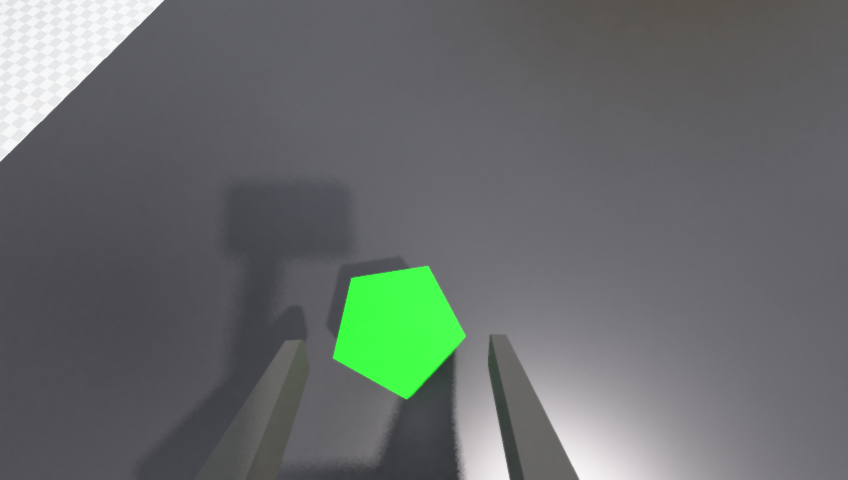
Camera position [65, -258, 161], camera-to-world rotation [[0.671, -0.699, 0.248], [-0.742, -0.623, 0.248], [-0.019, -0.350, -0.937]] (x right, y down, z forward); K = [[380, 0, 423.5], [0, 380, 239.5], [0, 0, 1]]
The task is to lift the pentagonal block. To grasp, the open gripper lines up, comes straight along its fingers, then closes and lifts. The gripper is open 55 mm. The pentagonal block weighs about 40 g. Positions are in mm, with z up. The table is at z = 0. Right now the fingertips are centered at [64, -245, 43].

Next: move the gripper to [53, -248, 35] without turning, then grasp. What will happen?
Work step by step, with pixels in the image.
Open fingertips: [293, 389] and [470, 385]
Their height above the table: 35 mm
Way in: clear.
The fingers overlap it by 5 mm from their tips.
They meet a corner or a slope.
That's too steep for friction to hold.
Answer: It slips out as the fingers close.

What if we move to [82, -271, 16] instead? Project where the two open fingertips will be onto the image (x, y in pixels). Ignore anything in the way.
[415, 370] and [567, 366]

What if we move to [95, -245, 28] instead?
[383, 289] and [537, 284]
